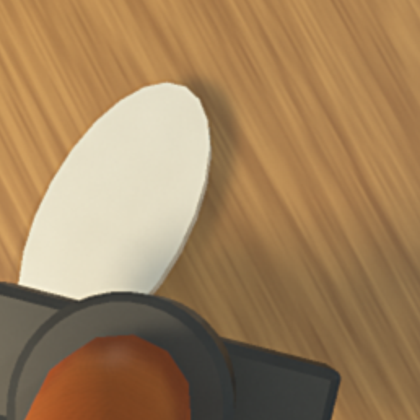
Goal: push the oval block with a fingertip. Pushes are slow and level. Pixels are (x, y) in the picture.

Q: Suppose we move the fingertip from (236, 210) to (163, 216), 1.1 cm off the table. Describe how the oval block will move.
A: It slides along with almost no turn.
